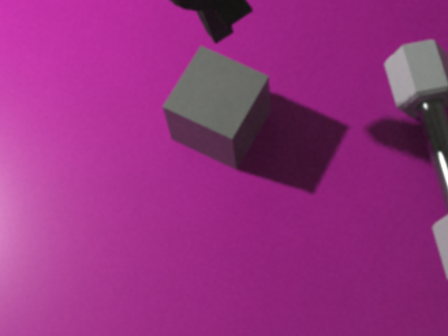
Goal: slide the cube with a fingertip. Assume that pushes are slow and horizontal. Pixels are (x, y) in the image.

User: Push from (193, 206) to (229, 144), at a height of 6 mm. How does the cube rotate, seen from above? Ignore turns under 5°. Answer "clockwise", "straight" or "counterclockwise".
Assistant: counterclockwise

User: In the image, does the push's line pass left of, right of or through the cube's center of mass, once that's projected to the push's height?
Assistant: Right of it

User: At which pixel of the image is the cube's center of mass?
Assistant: (219, 108)
